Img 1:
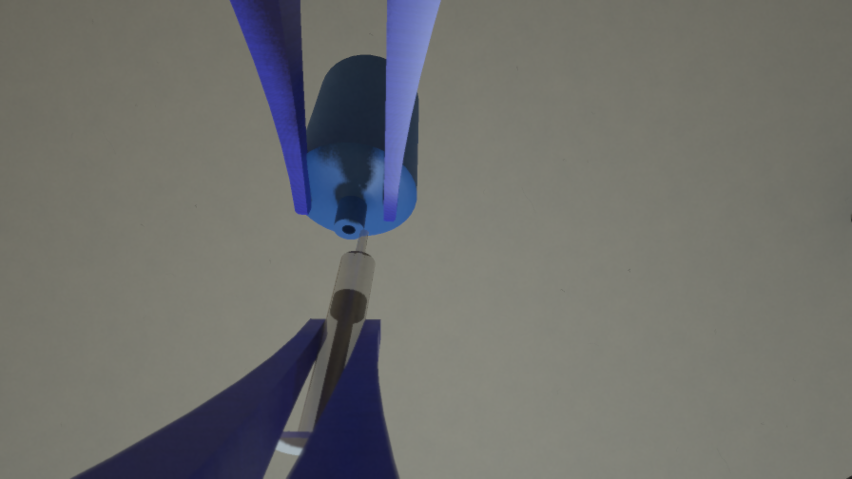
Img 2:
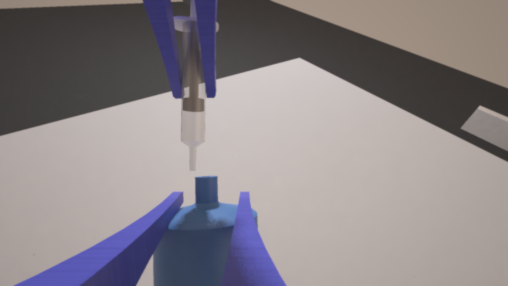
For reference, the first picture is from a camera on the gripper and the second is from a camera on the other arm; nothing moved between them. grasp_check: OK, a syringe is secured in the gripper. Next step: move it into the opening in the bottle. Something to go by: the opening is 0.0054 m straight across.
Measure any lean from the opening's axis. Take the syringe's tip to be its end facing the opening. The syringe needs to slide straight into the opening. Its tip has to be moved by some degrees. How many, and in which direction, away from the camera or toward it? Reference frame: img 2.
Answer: 3 degrees, toward the camera.
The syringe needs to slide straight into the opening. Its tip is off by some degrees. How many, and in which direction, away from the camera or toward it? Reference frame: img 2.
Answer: 3 degrees, away from the camera.
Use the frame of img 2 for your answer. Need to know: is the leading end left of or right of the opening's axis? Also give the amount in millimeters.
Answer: 7 mm left
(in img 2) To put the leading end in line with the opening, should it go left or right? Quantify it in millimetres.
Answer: 7 mm right
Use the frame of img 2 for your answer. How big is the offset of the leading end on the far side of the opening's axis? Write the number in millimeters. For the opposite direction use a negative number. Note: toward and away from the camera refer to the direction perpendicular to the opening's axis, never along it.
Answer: -1
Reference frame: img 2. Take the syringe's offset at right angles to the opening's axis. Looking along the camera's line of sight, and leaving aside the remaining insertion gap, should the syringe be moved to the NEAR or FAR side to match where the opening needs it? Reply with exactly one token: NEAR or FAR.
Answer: FAR
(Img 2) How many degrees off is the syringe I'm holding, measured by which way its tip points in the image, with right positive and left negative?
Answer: -2°
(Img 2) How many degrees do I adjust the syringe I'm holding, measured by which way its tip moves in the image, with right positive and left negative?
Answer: 2°
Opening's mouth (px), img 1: (348, 229)
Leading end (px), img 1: (364, 232)
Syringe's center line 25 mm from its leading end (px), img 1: (353, 282)
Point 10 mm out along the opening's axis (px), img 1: (345, 248)
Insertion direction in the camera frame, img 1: [0.00, -0.75, 0.66]
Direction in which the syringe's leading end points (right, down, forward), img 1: [0.04, -0.72, 0.70]
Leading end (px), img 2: (192, 170)
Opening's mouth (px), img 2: (206, 176)
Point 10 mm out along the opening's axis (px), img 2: (205, 158)
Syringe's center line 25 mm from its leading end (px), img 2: (193, 123)
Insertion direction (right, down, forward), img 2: [0.03, 1.00, -0.07]
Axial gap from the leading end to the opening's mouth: 4 mm
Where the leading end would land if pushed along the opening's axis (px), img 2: (192, 177)
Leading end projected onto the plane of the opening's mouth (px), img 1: (365, 225)
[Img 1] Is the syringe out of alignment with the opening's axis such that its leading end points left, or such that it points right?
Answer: Right
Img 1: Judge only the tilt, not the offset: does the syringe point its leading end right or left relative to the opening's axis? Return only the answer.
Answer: Right
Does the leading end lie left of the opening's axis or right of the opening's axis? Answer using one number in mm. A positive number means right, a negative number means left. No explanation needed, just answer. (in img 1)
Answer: 6
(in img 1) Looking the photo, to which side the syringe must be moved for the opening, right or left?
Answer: Left
